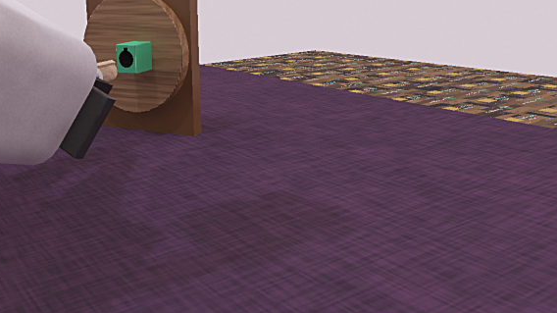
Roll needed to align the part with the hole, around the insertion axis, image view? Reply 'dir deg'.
ccw 25
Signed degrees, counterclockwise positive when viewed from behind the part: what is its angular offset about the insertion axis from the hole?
-25
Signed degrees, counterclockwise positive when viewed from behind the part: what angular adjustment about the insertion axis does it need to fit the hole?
+25
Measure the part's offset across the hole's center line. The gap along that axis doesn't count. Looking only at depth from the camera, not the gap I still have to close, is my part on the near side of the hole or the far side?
It's on the far side.
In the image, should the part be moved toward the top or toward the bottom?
Top
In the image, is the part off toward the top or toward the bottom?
Bottom
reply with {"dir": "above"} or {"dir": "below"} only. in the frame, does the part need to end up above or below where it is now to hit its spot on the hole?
{"dir": "above"}
